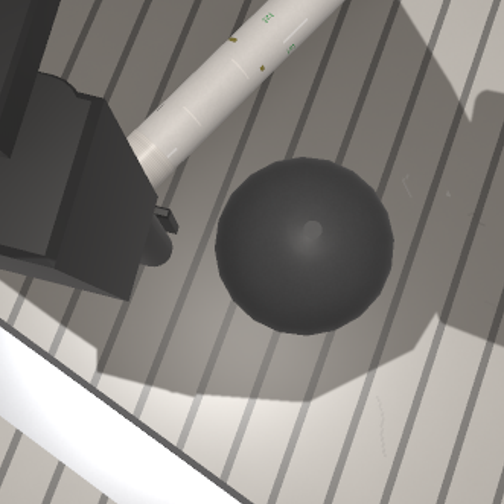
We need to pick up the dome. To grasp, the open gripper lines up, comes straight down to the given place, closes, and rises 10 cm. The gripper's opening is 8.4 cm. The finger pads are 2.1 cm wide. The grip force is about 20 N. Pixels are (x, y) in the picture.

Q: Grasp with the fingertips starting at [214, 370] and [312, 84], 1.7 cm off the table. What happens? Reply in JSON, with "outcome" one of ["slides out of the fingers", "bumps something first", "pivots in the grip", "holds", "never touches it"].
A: {"outcome": "slides out of the fingers"}
